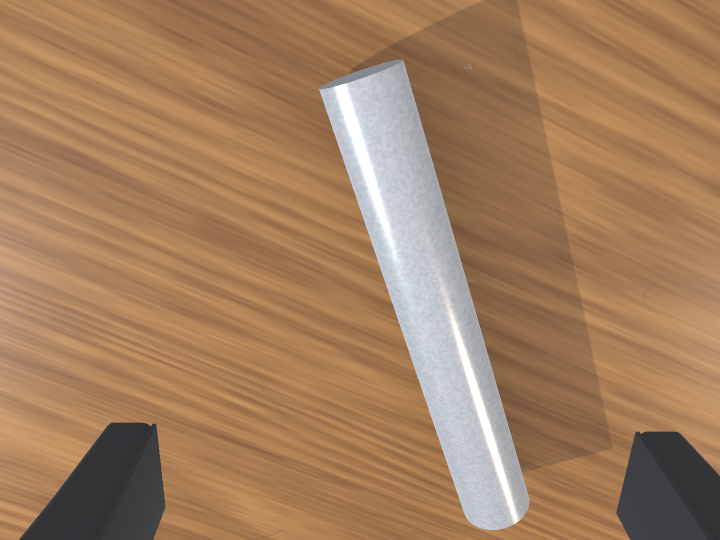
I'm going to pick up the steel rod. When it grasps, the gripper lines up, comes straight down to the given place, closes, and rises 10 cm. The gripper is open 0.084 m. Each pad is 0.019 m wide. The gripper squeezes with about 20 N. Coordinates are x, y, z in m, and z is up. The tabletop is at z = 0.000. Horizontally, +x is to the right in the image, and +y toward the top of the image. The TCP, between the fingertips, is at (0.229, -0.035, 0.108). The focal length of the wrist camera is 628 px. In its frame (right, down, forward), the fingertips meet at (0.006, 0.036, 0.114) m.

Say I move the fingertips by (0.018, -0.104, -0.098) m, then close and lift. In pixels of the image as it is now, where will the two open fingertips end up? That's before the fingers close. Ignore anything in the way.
(312, 512) and (527, 515)

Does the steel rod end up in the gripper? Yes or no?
No

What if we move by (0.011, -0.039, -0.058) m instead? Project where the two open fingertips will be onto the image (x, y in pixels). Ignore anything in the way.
(271, 441) and (561, 445)

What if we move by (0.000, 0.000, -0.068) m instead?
(228, 303) and (528, 310)

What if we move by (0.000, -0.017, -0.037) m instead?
(211, 422) and (553, 428)
